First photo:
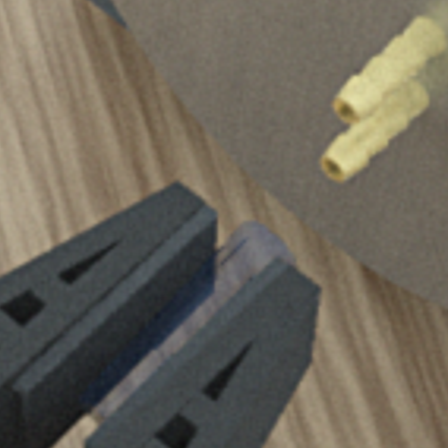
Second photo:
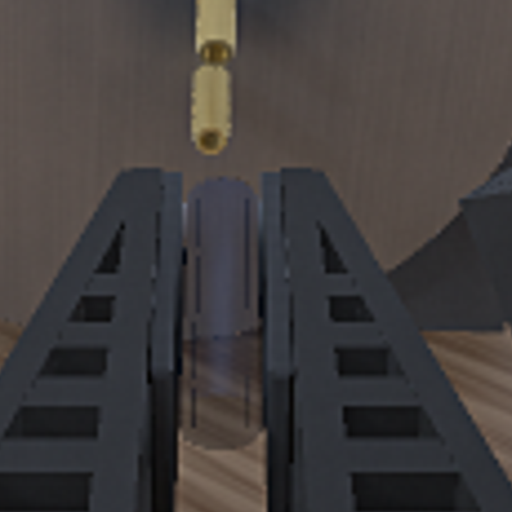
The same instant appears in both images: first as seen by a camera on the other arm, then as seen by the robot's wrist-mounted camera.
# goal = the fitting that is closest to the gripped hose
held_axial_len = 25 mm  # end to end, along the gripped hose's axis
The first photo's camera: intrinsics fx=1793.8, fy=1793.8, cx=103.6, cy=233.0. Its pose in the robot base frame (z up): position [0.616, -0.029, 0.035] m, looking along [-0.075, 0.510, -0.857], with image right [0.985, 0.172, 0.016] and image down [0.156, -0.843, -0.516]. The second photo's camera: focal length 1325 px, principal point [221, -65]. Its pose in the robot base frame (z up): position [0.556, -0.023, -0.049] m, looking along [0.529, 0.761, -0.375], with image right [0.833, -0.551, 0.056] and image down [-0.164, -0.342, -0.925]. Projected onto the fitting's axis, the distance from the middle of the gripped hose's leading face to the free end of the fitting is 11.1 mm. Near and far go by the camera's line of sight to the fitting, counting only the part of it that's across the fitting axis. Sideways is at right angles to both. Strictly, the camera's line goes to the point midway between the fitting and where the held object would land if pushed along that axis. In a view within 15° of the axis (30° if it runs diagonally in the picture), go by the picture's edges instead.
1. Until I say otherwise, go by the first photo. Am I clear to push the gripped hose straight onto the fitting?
No. Swing the gripped hose's rear end 3.4° toward the top of the picture and 10.6° to the near side, pivoting on its leading end. Shift the gripped hose 0.12 cm toward the top of the picture. Then push it straight on.
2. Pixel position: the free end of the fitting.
[332, 169]
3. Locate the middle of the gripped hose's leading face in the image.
[272, 243]
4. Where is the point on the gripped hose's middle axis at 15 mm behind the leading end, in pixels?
[173, 349]
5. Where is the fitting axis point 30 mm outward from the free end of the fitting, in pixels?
[136, 355]
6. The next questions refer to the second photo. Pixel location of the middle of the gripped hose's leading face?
[222, 202]
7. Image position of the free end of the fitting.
[210, 141]
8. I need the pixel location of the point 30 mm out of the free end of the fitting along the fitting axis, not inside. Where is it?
[208, 326]
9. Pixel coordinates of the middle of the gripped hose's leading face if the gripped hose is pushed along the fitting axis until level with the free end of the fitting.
[222, 143]
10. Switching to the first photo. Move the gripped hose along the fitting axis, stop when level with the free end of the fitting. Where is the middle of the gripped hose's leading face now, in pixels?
[342, 177]
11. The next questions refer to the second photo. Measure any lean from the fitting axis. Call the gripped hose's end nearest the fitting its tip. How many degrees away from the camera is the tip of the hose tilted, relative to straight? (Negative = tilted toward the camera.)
-11.1°
